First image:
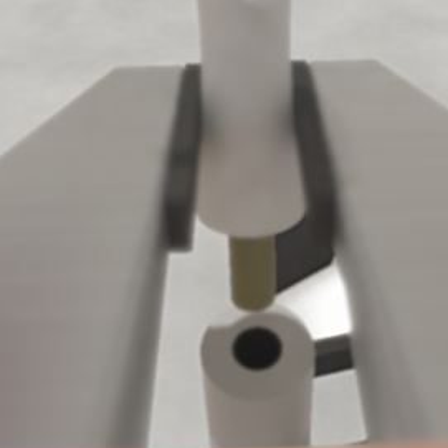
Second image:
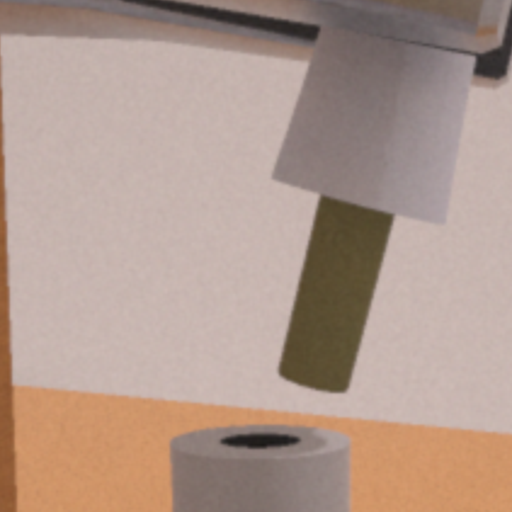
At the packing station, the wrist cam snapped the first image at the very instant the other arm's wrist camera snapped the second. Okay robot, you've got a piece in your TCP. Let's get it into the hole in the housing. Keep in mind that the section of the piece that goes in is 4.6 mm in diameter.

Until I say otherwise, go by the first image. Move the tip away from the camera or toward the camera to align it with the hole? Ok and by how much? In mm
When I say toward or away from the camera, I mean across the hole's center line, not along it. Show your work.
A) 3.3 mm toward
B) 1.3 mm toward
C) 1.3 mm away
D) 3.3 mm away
The first image: tip at [253, 298], hole at [257, 348]
The second image: tip at [312, 382], hole at [260, 440]
Let g be the gap along the axis, d the offset away from the first image's camera, and s the offset to the right in the first image
s ≈ -0.3 mm
In the first image it looks 4.8 mm out along the axis: 0.56 g + 0.83 d = 4.8
In the second image it looks 3.5 mm out along the axis: 0.98 g - 0.04 d - 0.18 s = 3.5
Solving: g = 3.7 mm, d = 3.3 mm
Final answer: A
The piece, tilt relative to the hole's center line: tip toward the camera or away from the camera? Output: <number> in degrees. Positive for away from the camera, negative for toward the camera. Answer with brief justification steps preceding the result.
If it were straight, the piece would be seen about 38° from end-on
It's seen about 52° from end-on
Its rear end leans 52 - 38 = 14° away from the camera, so its tip points toward the camera
Final answer: -14
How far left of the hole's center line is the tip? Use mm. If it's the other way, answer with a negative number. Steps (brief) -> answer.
Tip at [253, 298], hole at [257, 348]
Gap along the axis ≈ 3.7 mm
Pushed straight in, it lands at [254, 320]
Its miss has a component of 2.5 px left
Scale that way ≈ 9.75 px/mm
Offset = 2.5 / 9.75 = 0.3 mm
Final answer: 0.3
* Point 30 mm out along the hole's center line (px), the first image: [250, 118]
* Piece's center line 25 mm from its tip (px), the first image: [246, 69]
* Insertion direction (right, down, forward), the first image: [0.01, 0.81, 0.59]
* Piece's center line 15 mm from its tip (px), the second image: [378, 123]
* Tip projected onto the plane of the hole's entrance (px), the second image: [312, 441]
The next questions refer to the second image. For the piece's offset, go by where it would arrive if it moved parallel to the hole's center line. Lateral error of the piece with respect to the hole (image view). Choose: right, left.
Right
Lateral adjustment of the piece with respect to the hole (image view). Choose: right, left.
Left
